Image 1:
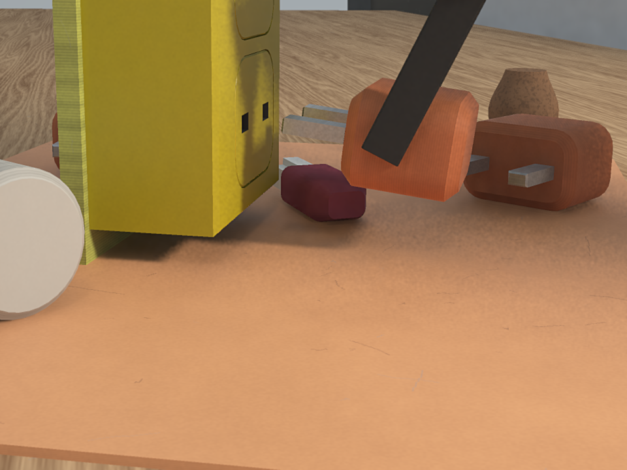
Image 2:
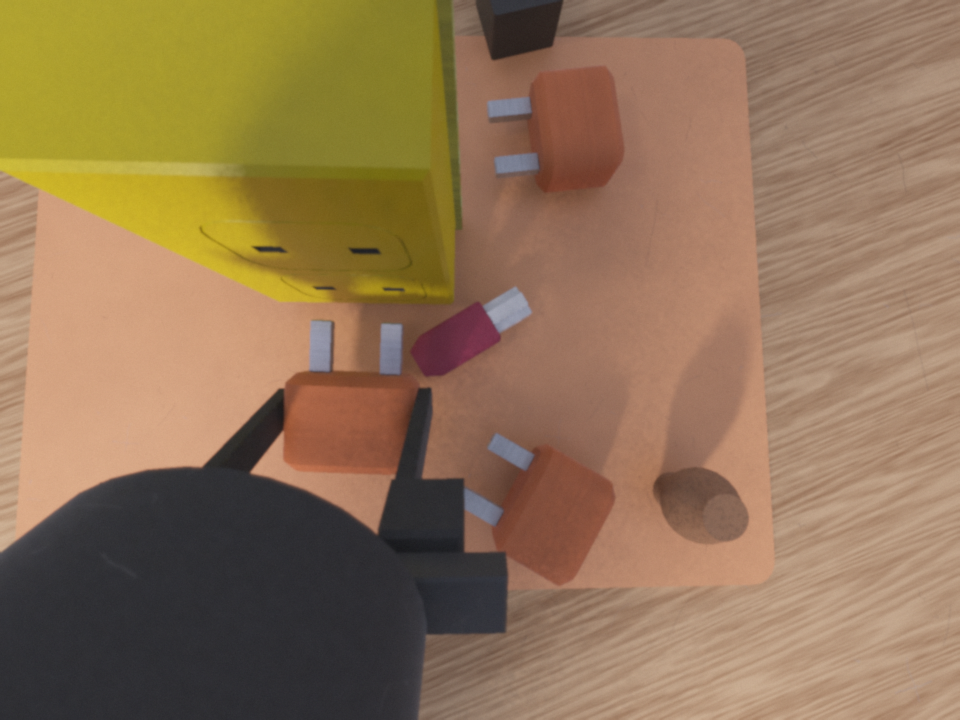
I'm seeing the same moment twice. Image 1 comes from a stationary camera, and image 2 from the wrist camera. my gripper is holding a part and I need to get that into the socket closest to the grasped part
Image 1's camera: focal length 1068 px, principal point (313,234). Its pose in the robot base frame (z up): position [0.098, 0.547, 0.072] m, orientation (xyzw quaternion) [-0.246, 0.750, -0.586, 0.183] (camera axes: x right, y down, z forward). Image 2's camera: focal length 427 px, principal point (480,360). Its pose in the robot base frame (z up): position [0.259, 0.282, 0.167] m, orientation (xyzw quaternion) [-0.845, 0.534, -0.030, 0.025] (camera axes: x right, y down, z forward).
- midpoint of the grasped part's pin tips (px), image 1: (294,117)
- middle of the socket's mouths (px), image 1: (255,116)
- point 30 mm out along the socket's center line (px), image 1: (368,121)
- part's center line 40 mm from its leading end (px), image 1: (446,142)
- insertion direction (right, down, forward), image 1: [-0.98, -0.06, 0.18]
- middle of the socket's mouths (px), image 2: (359,288)
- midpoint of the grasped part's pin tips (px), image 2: (357,321)
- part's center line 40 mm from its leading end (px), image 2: (354,446)
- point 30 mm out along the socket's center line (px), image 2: (356,383)
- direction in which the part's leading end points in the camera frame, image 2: [0.04, -1.00, -0.04]
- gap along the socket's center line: 10.5 mm
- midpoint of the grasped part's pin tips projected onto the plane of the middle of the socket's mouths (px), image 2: (358,288)
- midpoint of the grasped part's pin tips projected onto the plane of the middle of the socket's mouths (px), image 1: (255,116)
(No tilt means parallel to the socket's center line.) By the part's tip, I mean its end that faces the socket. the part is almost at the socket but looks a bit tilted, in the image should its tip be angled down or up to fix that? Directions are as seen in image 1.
its tip should be angled down.
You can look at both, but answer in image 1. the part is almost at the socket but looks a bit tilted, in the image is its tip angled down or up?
its tip is angled up.
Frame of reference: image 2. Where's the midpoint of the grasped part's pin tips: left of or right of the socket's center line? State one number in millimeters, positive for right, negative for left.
-0.1
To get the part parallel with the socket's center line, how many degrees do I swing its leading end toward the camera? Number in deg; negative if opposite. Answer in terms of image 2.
-7
